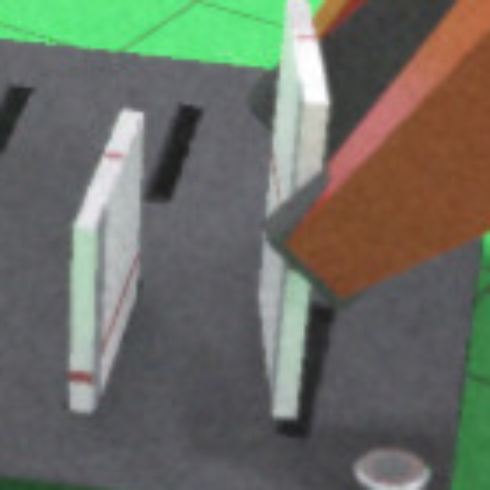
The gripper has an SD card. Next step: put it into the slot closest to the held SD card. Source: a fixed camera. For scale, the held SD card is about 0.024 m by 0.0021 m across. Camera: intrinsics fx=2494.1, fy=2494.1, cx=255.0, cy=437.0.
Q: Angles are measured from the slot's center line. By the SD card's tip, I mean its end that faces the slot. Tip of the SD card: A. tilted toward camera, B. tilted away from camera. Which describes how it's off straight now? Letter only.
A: A
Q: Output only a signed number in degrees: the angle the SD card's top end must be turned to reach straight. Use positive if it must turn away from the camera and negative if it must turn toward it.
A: -3.0
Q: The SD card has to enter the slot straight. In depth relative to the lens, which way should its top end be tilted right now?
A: Toward the lens
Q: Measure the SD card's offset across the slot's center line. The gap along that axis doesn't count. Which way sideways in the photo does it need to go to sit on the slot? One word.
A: right
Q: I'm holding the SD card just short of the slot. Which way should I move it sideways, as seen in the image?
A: Right.
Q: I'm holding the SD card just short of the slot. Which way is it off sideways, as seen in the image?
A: Left.
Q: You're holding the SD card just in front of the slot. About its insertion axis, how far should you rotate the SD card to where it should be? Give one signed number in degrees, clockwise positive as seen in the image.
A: +10.7°
